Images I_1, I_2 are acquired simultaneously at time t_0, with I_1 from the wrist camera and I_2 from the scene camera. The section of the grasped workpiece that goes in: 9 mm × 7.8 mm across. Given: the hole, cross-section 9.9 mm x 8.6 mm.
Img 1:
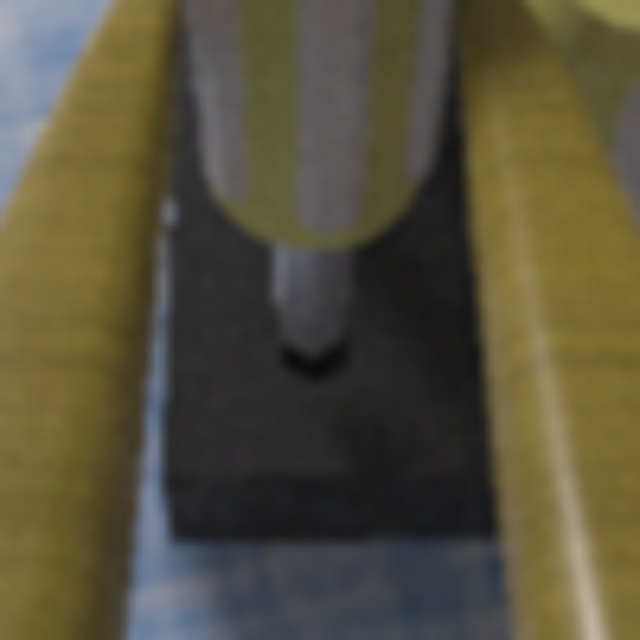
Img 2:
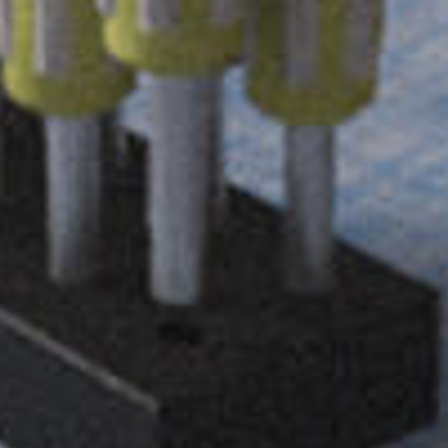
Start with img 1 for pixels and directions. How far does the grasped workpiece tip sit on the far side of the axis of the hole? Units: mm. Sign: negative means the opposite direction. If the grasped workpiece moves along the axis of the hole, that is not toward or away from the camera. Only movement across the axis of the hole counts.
0

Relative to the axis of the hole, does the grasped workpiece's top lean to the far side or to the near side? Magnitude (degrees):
0°

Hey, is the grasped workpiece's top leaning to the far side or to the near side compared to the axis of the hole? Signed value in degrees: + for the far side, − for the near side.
0

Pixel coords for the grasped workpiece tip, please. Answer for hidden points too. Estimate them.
(311, 323)

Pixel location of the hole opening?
(316, 348)

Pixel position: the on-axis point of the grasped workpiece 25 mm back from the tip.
(313, 241)

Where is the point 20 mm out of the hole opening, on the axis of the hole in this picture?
(317, 286)

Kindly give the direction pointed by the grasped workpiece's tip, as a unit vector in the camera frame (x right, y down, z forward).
[-0.01, 0.55, 0.84]

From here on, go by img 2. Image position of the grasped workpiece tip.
(178, 295)

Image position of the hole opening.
(182, 332)

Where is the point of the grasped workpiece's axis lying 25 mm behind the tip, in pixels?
(177, 165)

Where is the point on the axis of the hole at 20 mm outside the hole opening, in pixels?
(181, 230)

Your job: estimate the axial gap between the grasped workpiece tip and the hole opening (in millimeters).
7

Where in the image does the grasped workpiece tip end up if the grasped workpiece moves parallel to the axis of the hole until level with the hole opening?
(178, 333)

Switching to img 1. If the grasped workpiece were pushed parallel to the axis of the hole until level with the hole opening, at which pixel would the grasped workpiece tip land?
(311, 345)

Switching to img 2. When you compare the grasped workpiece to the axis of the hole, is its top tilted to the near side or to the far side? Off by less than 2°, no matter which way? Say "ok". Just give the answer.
ok

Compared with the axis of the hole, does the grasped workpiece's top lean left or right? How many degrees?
0°
